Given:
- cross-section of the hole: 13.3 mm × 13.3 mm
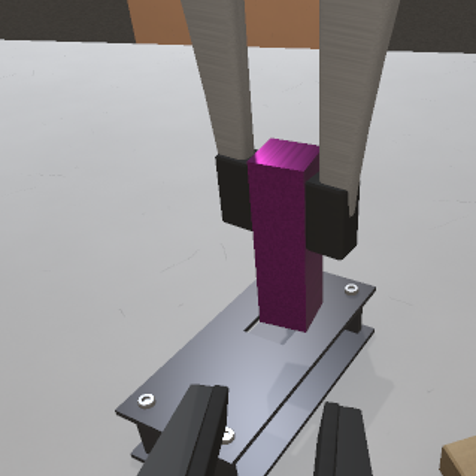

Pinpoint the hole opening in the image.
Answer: [275, 324]
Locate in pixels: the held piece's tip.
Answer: [291, 312]
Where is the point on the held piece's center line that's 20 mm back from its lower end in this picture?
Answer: [289, 248]
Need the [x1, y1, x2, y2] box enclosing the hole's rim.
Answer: [242, 305, 307, 345]
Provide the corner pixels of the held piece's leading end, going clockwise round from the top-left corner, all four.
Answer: [278, 293], [322, 303], [306, 332], [259, 322]
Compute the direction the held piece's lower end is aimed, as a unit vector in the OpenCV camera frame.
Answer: [-0.02, 0.76, 0.65]
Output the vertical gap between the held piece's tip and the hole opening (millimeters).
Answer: 11
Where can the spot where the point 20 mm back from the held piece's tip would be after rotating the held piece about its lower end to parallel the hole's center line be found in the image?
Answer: [286, 247]
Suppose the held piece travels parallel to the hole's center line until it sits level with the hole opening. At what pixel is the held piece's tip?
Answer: [294, 343]
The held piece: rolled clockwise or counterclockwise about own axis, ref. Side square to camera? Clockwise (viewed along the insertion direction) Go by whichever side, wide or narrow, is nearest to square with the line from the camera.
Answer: clockwise
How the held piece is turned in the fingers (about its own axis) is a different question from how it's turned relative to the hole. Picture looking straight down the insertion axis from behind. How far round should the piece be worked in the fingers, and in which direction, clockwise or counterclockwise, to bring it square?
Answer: 11° clockwise
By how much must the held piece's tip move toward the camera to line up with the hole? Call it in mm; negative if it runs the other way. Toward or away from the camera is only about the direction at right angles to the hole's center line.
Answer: -9
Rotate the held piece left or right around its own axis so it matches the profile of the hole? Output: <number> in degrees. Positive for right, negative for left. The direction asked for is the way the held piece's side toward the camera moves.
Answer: -10
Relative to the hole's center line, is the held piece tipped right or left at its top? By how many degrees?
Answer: 2° right
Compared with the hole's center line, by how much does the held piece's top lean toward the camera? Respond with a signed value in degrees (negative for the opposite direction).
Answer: 1
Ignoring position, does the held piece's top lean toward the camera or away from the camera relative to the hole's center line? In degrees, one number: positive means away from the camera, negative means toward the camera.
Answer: -1
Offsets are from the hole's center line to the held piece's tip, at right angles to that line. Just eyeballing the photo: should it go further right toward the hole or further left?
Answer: It should go further left.
